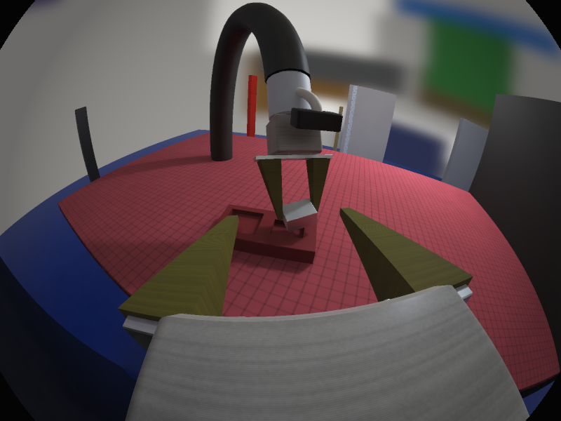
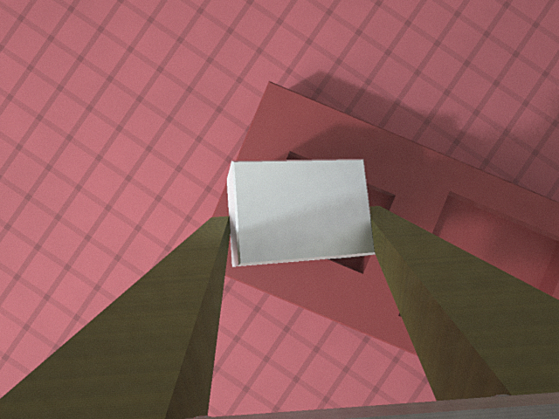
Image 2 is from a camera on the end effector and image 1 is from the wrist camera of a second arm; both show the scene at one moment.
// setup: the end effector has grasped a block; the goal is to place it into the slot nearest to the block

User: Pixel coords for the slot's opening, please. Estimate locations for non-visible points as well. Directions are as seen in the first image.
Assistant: [288, 228]
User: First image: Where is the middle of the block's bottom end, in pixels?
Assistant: [298, 220]
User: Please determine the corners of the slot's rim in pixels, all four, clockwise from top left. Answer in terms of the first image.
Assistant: [274, 219], [304, 223], [302, 238], [270, 233]
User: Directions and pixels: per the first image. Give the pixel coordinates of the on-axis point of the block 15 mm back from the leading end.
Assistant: [298, 214]
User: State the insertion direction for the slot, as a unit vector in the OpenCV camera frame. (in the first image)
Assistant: [-0.07, 0.83, 0.55]
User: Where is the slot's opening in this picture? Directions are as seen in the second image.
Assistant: [326, 212]
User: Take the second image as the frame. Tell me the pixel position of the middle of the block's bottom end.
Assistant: [287, 219]
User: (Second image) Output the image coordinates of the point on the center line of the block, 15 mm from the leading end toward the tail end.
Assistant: [297, 213]
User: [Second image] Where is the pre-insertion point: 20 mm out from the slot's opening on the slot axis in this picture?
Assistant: [333, 212]
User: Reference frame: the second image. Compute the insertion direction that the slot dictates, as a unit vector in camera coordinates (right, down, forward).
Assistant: [-0.01, 0.01, 1.00]
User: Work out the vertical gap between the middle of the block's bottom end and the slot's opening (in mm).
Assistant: 12
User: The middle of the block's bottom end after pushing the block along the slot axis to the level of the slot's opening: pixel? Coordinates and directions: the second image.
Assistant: [286, 218]
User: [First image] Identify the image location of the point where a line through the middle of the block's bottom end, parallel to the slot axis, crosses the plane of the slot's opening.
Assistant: [298, 226]
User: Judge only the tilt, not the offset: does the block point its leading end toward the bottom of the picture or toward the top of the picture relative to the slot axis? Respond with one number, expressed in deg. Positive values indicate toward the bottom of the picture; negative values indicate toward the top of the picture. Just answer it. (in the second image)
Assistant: 9.4
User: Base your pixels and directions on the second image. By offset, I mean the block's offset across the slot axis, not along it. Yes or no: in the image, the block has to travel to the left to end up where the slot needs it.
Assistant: No
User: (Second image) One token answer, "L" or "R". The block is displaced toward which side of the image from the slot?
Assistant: L
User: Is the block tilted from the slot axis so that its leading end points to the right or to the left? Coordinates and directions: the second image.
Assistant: left
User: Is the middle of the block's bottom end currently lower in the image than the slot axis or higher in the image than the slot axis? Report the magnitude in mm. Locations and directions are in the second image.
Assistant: 3 mm lower
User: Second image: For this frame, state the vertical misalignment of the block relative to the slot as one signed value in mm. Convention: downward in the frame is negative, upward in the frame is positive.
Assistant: -3 mm
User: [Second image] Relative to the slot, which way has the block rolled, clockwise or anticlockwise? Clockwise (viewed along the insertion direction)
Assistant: anticlockwise
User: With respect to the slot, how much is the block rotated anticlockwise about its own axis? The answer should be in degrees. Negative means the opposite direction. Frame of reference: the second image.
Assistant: 26.5
